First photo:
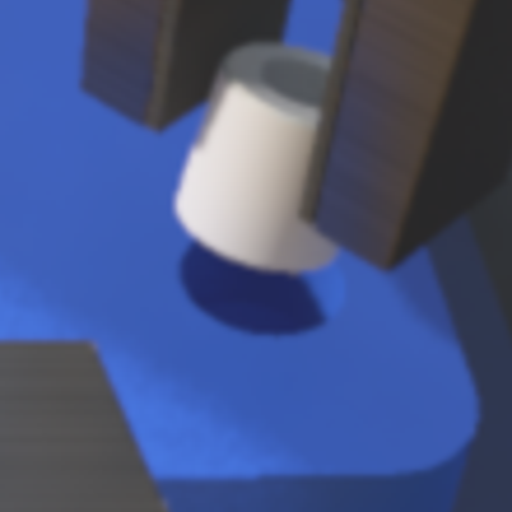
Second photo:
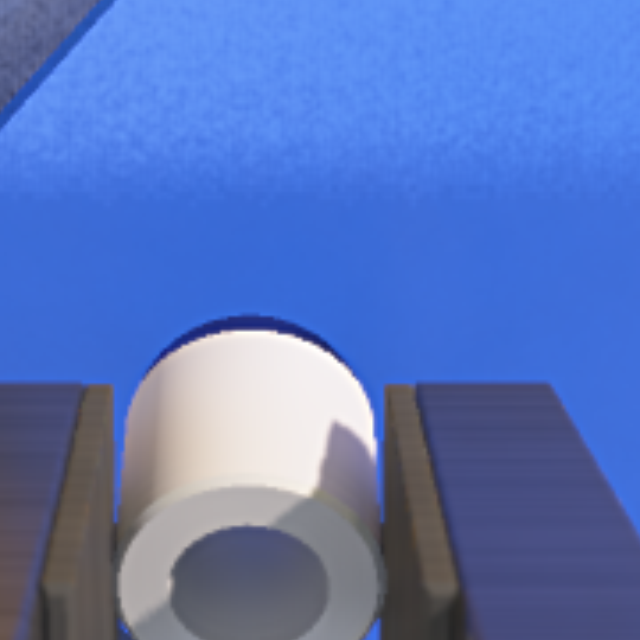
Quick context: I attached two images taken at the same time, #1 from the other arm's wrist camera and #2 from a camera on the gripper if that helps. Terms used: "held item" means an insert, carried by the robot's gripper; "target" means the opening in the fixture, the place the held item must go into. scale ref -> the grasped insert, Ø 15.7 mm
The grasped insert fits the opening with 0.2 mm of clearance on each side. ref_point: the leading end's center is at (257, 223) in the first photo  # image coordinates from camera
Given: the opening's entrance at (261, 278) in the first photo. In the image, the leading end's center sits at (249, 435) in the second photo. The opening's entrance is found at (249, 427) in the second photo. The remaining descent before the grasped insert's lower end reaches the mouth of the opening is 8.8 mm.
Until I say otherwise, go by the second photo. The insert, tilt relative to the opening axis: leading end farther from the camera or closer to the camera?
Closer
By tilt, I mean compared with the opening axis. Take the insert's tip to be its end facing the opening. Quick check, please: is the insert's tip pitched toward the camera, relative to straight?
Yes
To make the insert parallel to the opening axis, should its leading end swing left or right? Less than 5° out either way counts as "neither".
neither
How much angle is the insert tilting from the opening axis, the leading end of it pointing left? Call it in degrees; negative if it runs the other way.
0
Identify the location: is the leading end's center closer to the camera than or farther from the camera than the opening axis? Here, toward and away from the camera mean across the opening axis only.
Closer
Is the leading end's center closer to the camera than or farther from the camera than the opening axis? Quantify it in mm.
2.8 mm closer
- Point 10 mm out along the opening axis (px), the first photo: (277, 200)
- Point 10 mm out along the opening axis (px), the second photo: (249, 484)
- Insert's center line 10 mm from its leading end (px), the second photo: (249, 532)
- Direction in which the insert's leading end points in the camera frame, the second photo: [0.01, -0.51, 0.86]
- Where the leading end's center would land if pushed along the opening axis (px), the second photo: (249, 388)
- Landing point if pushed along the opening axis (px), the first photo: (243, 292)
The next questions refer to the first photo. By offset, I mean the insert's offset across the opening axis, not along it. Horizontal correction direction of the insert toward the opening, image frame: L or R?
R
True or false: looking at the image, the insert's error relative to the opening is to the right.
False
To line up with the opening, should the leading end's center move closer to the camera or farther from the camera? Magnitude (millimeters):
2.5 mm farther
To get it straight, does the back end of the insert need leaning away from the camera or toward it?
Toward the camera
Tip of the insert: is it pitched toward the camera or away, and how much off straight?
Toward, 12°
